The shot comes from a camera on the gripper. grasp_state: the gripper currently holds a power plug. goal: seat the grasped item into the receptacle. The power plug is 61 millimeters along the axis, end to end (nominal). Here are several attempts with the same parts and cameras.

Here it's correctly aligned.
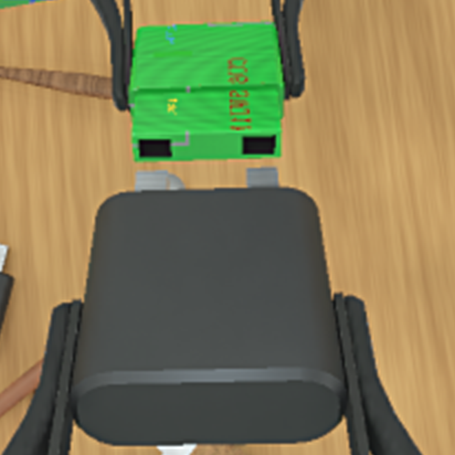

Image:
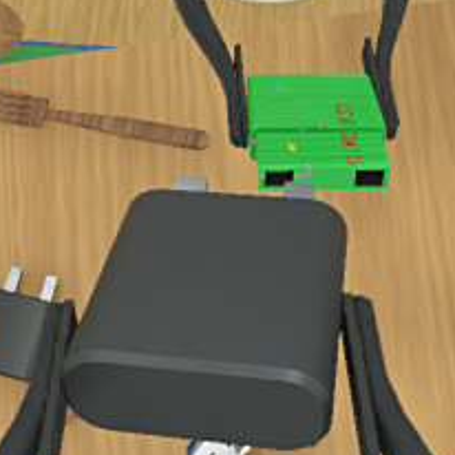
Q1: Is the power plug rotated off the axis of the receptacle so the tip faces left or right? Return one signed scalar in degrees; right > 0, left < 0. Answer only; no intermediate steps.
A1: 10
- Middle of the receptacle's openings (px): [324, 178]

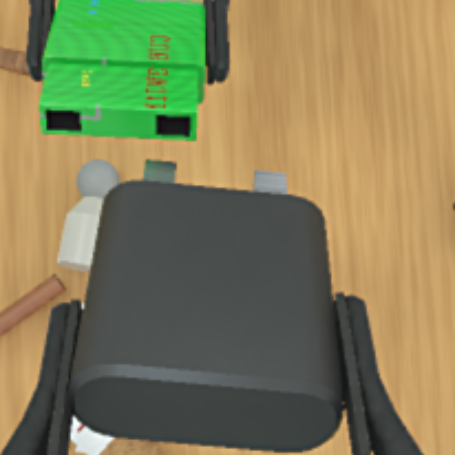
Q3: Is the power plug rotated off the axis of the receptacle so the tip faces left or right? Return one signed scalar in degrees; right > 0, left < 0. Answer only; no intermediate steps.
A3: 2
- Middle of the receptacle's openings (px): [118, 123]

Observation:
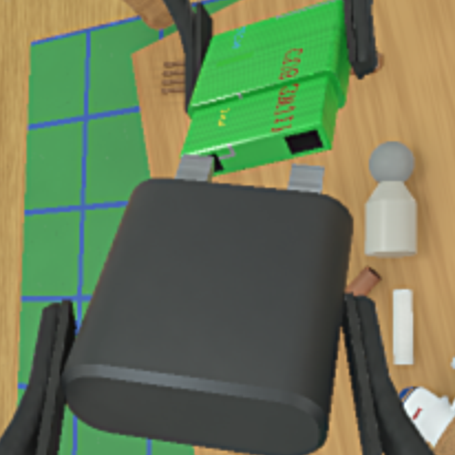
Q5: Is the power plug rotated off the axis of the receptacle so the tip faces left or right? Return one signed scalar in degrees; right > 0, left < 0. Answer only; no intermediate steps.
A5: 0
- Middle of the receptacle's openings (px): [253, 153]

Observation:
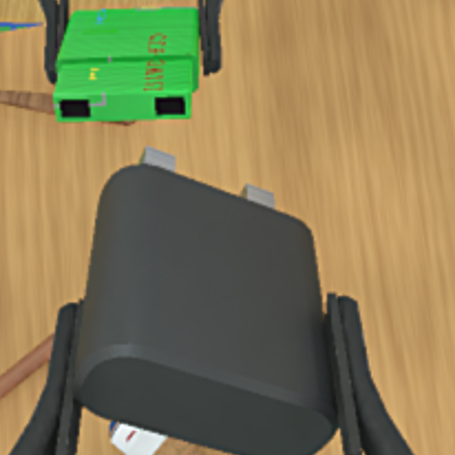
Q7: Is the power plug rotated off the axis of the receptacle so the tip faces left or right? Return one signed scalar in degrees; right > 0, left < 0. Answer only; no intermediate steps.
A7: -1
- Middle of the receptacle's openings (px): [122, 107]

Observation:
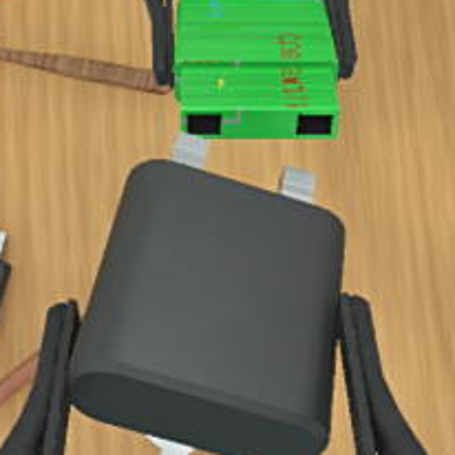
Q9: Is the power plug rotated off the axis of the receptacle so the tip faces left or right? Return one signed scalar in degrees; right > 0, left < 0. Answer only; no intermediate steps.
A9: 10
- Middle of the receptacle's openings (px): [259, 124]

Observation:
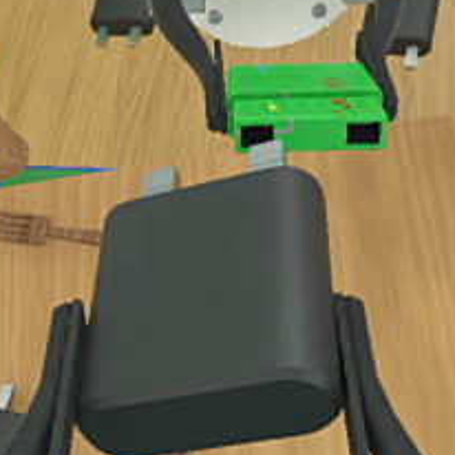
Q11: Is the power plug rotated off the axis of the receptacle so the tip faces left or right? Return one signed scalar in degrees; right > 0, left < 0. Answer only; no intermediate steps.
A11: 4
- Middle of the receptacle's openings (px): [310, 134]
